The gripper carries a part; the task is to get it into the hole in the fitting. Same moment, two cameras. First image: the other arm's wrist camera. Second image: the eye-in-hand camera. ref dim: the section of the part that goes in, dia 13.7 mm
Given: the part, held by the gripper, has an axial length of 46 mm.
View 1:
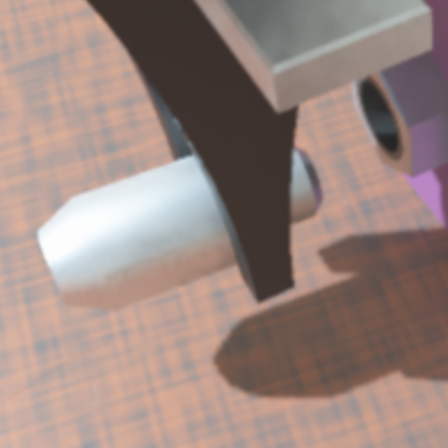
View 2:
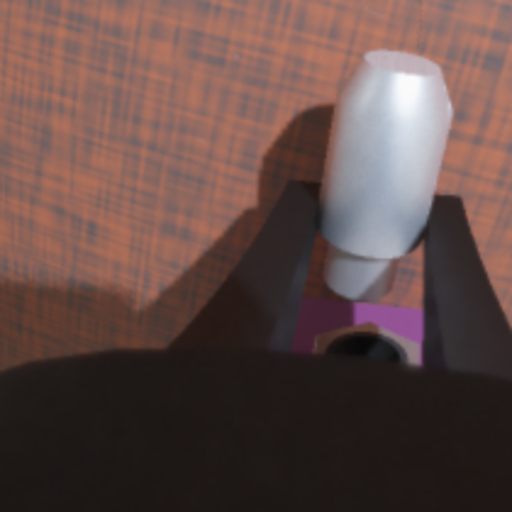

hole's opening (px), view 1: [379, 116]
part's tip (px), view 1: [312, 175]
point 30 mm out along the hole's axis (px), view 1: [224, 183]
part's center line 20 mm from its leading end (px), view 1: [203, 214]
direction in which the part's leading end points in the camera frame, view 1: [0.91, -0.35, 0.22]
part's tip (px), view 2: [356, 287]
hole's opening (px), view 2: [366, 357]
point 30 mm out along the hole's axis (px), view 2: [381, 235]
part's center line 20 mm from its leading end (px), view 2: [375, 199]
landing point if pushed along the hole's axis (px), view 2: [350, 345]
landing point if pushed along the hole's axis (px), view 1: [389, 141]
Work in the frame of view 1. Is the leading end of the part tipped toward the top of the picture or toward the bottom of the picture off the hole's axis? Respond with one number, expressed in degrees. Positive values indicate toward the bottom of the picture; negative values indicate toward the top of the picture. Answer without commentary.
3.7
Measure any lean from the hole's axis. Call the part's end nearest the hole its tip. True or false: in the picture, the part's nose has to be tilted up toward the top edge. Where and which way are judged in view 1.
True
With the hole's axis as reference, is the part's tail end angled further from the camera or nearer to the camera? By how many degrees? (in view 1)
3.4° further
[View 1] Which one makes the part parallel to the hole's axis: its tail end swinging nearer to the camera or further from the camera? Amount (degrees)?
3.4° nearer
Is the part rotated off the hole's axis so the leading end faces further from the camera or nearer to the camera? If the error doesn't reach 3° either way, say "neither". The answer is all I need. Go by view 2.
neither
